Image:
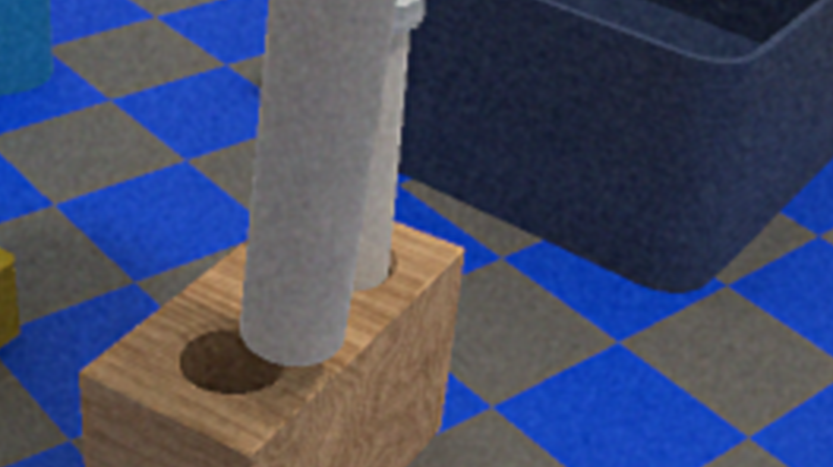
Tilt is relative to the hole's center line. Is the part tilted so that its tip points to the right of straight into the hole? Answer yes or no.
no

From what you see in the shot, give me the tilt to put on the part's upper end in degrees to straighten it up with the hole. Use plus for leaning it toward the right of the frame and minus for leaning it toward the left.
-3°

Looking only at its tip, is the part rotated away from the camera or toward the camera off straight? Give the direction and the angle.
Away from the camera, 7°

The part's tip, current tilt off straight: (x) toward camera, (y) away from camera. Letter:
y

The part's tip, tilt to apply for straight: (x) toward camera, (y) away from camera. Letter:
x

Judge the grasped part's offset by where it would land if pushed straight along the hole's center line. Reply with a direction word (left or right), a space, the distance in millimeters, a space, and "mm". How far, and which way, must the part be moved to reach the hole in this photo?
left 11.3 mm

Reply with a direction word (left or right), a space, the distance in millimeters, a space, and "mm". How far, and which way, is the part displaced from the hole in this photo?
right 11.3 mm

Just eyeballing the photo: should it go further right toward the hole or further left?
It should go further left.

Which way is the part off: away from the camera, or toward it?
toward

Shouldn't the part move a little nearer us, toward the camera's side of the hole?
No
